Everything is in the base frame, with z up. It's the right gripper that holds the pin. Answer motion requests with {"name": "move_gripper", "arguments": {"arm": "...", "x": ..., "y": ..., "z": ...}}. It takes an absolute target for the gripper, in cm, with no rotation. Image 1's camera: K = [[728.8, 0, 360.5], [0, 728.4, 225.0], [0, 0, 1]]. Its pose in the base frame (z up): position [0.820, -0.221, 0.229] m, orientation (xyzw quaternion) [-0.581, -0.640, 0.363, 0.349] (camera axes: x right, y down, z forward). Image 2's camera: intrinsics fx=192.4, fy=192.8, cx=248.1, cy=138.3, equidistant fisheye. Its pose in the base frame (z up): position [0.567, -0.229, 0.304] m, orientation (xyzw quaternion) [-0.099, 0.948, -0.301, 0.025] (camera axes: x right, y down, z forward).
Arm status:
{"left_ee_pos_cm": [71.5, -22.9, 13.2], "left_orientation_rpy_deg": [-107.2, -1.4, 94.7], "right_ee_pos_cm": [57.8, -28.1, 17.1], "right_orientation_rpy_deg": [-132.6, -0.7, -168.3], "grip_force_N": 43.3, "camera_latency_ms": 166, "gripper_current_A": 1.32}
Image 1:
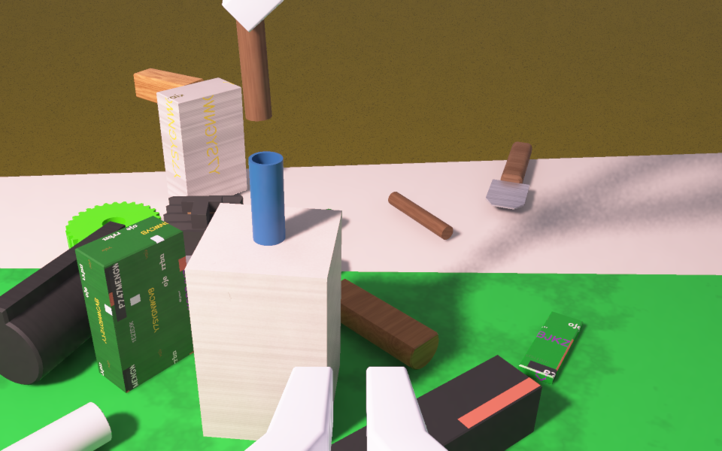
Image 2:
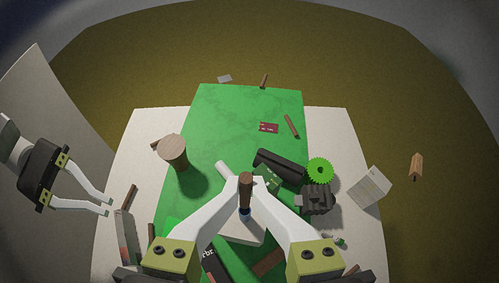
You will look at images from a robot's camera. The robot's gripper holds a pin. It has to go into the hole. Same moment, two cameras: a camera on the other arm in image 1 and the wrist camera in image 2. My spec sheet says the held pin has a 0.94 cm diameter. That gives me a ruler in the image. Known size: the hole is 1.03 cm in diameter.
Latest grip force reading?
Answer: 43.3 N
